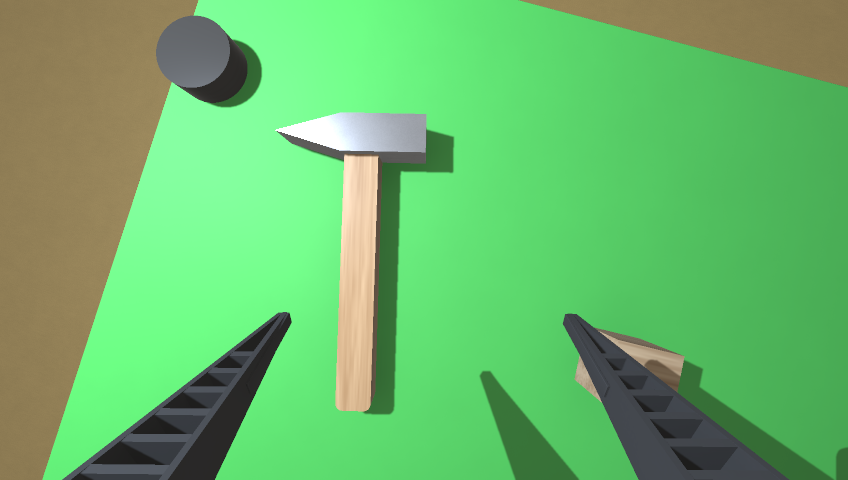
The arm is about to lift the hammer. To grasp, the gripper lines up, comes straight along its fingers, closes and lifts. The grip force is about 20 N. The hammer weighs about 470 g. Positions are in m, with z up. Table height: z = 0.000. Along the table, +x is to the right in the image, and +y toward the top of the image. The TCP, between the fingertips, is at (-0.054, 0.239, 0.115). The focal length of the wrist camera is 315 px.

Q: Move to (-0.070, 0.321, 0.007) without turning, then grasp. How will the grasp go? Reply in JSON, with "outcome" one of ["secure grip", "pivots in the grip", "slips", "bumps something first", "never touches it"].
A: {"outcome": "pivots in the grip"}

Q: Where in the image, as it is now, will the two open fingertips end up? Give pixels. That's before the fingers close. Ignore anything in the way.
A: (335, 173) and (475, 173)
